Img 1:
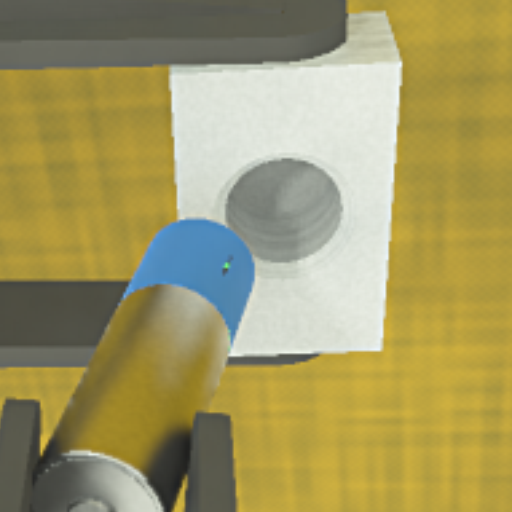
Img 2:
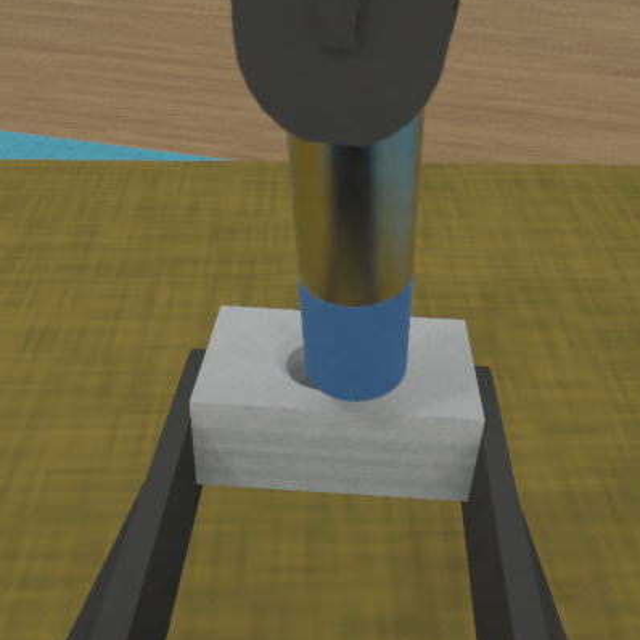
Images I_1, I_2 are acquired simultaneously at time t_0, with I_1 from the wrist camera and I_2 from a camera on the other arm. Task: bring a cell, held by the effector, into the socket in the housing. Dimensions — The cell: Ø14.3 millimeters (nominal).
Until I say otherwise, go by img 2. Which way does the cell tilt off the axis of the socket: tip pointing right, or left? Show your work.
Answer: Tip at x=355, y=364
30 mm back along its center line: x=354, y=177
If it were straight, that would be at x=372, y=152
The difference has a component of 15.9 px left
At about 8.84 px/mm, that's 15.9 / 8.84 = 1.8 mm
Its back end leans asin(1.8 / 30) = 3° that way, so its tip points right
=> right
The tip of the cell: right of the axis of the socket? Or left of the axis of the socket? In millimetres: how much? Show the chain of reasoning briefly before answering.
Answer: Tip at x=355, y=364, socket at x=335, y=357
Gap along the axis ≈ 6.3 mm
Pushed straight in, it lands at x=353, y=400
Its miss has a component of 20.5 px right
Scale that way ≈ 6.61 px/mm
Offset = 20.5 / 6.61 = 3.1 mm
=> right, 3.1 mm
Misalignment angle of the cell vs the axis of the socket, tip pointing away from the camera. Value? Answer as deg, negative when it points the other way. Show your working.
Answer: If it were straight, the cell would be seen about 56° from end-on
It's seen about 43° from end-on
Its back end leans 56 - 43 = 13° toward the camera, so its tip points away from the camera
=> 13
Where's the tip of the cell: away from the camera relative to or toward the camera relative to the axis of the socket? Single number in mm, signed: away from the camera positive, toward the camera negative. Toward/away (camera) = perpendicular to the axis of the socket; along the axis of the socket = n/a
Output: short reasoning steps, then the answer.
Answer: Img 2: tip at x=355, y=364, socket at x=335, y=357
Img 1: tip at x=200, y=267, socket at x=284, y=218
Let g be the gap along the axis, d the offset away from img 2's camera, and s the offset to the right in img 2
s ≈ 3.1 mm
In img 2 it looks -0.9 mm out along the axis: 0.83 g + 0.56 d - 0.01 s = -0.9
In img 1 it looks -11.3 mm across the axis (right is positive): 0.99 d - 0.12 s = -11.3
Solving: g = 6.4 mm, d = -11.0 mm
=> -11.0
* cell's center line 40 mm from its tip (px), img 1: x=120, y=452
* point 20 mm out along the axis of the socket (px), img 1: x=294, y=304
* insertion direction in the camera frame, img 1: [0.03, -0.65, 0.76]
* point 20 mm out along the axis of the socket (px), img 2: x=342, y=239
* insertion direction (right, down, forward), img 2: [-0.04, 0.81, 0.59]
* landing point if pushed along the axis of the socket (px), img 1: x=200, y=242
